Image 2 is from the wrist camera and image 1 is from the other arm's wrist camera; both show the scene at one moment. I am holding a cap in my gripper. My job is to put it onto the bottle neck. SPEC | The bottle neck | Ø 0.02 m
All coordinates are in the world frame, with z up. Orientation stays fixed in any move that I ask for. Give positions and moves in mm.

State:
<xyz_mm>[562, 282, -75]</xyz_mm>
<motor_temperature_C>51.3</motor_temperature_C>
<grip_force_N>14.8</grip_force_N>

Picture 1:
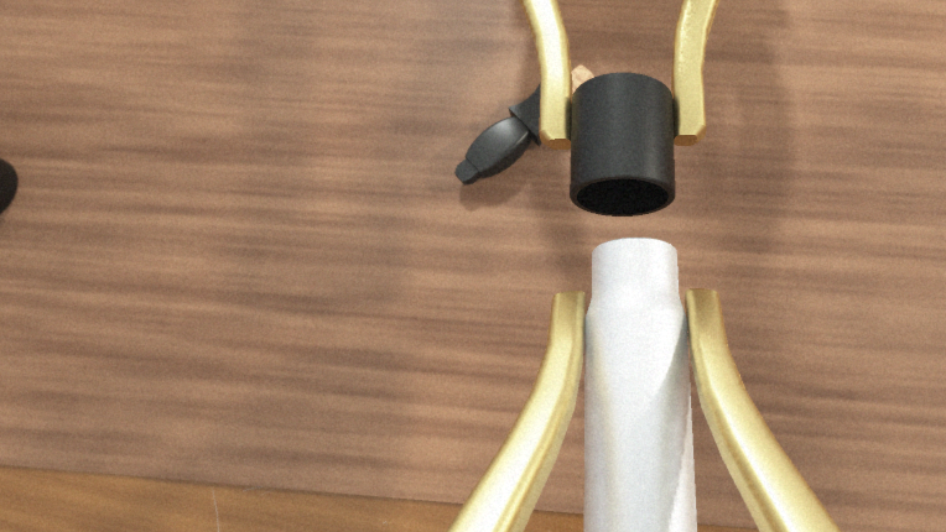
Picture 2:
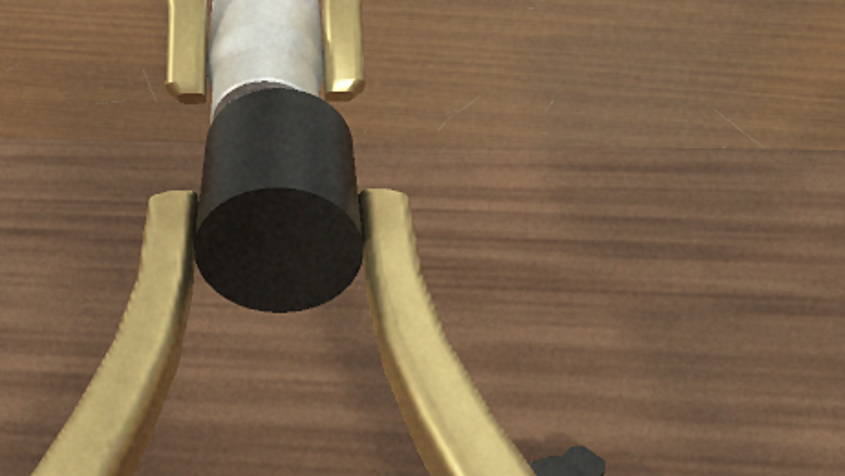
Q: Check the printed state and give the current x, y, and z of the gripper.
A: [562, 282, -75]
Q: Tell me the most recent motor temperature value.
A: 51.3 C
